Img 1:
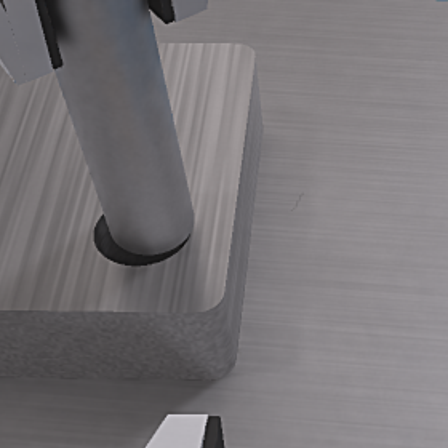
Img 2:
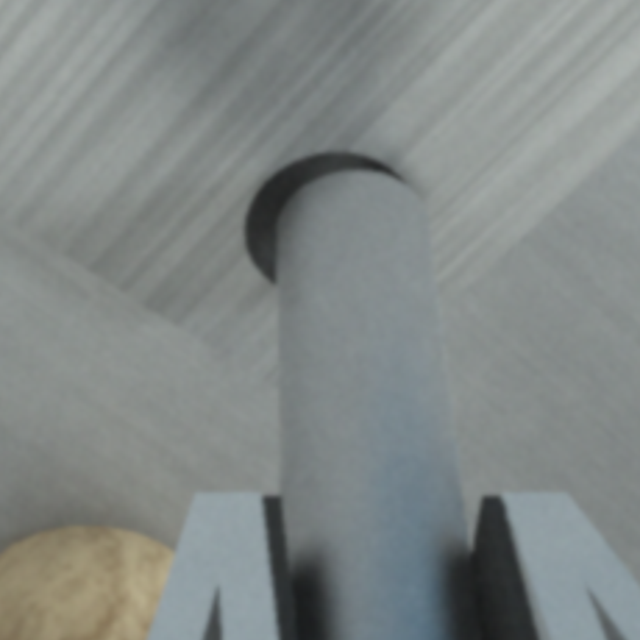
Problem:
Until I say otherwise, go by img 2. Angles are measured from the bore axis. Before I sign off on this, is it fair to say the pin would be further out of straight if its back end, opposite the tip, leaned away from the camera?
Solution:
Yes
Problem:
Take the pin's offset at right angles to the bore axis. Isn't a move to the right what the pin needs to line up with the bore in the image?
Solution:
No
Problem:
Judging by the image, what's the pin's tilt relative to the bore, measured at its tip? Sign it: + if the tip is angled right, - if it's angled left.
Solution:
4°
